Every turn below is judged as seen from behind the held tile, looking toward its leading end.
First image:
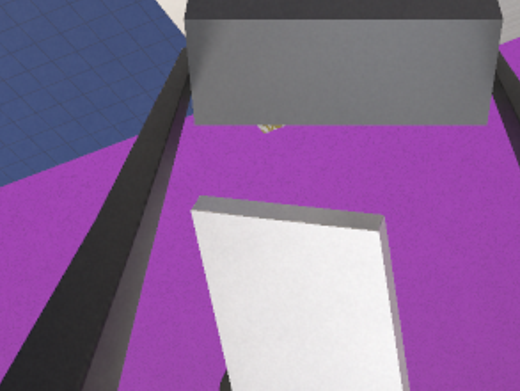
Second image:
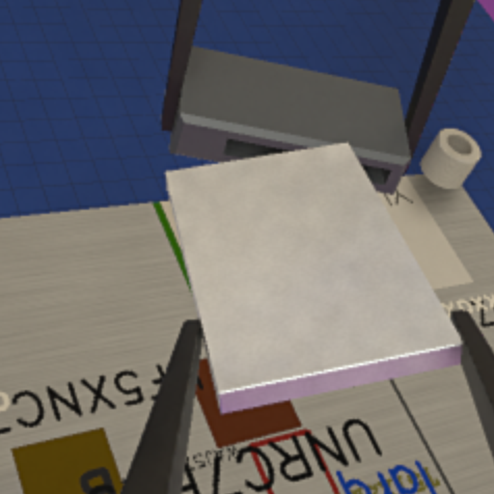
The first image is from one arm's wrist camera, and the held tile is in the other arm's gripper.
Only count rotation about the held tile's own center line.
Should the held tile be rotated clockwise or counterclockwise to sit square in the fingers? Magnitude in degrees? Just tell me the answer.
clockwise, 1 degree
